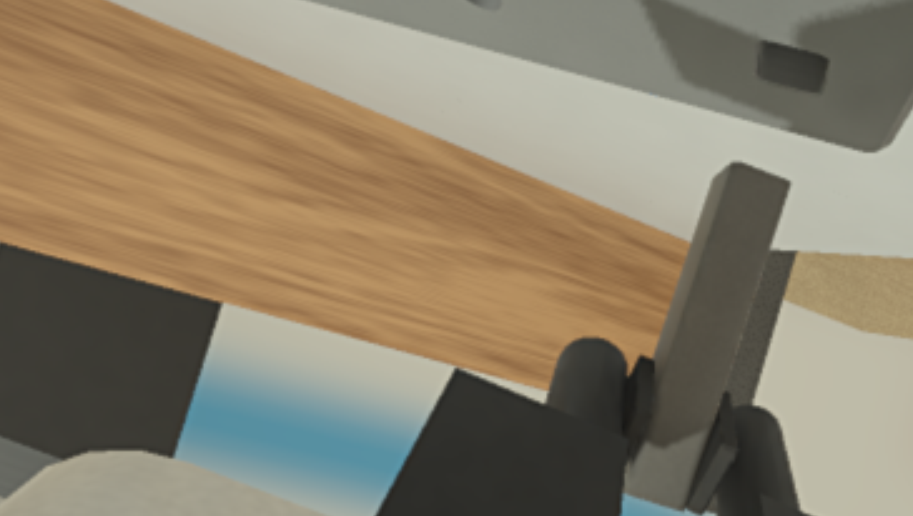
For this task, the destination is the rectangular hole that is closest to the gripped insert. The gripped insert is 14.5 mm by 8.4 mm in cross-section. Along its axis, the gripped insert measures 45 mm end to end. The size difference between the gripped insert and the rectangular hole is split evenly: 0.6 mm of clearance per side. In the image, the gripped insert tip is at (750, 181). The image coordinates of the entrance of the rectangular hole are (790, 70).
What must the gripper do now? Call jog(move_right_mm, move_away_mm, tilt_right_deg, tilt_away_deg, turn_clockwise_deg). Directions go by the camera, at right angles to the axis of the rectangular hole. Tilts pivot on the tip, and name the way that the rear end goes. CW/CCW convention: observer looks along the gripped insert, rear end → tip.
jog(1.0, 0.0, 2, 1, -14)
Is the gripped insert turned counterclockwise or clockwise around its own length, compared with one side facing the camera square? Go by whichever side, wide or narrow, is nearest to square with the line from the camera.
clockwise
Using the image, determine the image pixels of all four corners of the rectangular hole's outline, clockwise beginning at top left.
(758, 39), (830, 58), (819, 97), (755, 80)
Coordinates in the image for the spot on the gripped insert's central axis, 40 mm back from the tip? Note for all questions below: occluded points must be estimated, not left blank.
(657, 462)
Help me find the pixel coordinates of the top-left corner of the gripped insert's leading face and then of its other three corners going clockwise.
(709, 180), (734, 159), (794, 182), (764, 200)
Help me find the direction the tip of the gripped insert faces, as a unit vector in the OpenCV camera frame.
[0.31, -0.95, 0.07]
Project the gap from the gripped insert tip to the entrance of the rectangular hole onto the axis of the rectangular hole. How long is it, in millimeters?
16.2 mm
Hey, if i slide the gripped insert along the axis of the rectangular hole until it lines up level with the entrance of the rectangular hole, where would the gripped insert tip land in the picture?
(783, 68)
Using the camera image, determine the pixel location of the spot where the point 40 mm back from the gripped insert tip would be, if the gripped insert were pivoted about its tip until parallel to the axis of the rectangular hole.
(666, 464)
